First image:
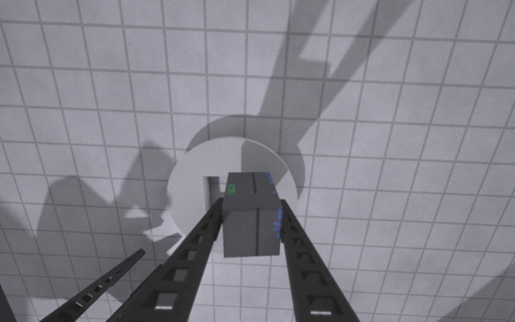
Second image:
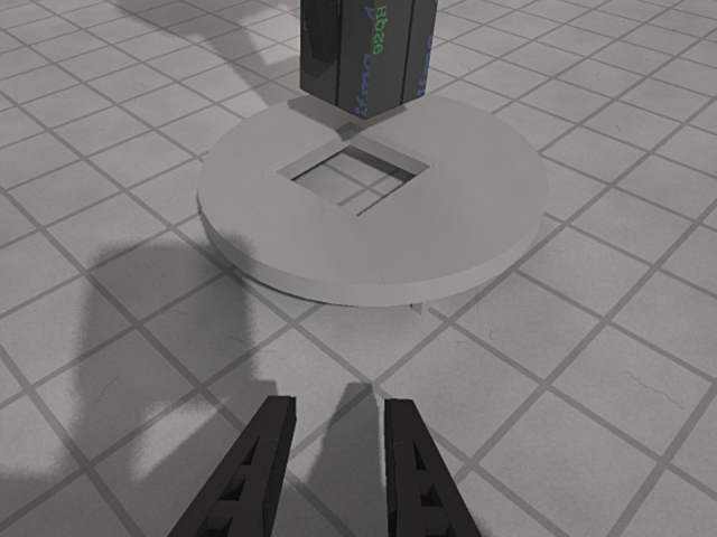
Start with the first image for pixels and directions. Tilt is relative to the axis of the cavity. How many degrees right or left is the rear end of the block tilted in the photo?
6° right.
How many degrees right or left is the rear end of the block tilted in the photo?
6° right.
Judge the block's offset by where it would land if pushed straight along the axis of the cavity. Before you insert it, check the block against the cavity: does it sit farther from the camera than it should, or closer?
Closer
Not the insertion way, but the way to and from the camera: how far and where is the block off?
16.1 mm too close to the camera
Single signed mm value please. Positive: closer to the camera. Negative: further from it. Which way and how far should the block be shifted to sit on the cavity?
-16.1
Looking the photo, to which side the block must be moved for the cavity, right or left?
Left
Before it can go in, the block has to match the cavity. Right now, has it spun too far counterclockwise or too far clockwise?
clockwise
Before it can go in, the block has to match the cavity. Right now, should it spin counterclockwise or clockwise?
counterclockwise
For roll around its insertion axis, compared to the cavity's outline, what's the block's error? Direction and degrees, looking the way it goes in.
Clockwise 2°
